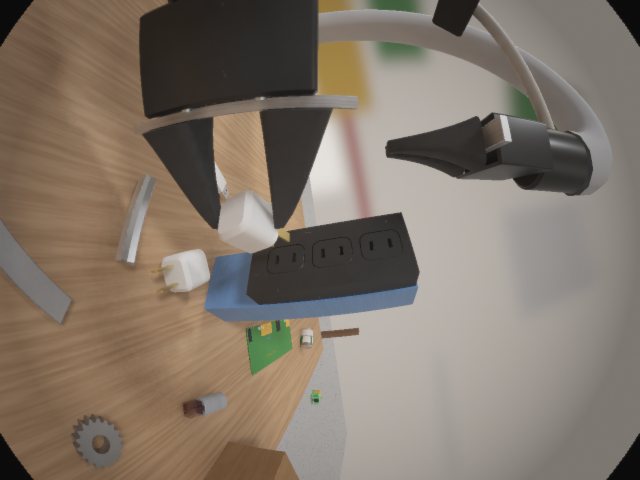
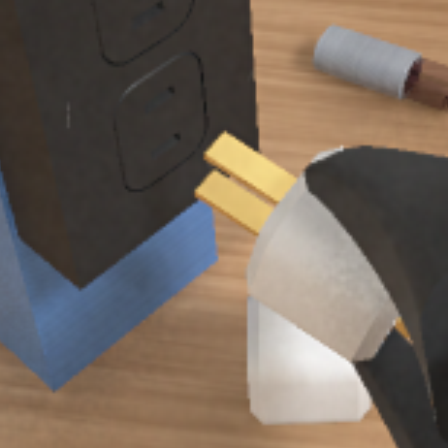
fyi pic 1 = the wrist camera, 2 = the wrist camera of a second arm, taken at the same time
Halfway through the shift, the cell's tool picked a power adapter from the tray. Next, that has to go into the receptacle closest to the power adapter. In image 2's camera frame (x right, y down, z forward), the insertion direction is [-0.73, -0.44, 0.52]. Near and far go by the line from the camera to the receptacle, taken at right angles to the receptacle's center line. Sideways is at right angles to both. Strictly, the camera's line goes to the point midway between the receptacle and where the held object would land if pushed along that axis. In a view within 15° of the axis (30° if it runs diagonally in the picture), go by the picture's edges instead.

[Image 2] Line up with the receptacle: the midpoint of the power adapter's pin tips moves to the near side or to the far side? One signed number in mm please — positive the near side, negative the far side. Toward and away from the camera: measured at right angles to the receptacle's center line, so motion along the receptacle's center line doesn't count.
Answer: -4.0
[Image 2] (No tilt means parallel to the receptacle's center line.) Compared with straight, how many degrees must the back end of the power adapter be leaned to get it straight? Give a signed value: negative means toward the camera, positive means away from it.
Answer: -20°
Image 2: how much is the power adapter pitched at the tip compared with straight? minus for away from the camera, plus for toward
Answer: +20°
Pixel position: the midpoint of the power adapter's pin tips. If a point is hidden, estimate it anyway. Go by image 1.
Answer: (281, 240)
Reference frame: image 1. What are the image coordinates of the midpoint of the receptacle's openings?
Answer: (285, 258)
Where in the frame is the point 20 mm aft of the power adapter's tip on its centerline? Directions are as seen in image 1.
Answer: (260, 229)
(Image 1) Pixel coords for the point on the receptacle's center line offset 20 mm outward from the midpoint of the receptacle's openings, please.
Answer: (274, 242)
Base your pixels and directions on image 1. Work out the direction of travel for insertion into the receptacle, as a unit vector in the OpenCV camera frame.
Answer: [0.23, 0.59, 0.78]
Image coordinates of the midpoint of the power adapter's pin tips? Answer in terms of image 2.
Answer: (207, 163)
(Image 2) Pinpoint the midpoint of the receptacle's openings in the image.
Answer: (162, 123)
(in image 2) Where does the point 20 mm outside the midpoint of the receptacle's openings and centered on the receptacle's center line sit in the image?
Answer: (234, 173)
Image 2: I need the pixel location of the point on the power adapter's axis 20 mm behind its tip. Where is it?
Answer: (297, 222)
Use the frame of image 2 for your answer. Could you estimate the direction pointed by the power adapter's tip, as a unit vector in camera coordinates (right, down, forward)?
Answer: [-0.83, -0.52, 0.20]
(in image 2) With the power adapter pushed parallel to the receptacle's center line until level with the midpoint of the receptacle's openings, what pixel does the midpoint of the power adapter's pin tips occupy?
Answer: (148, 121)
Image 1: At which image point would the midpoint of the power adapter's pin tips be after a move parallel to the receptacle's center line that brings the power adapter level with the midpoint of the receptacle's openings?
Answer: (289, 254)
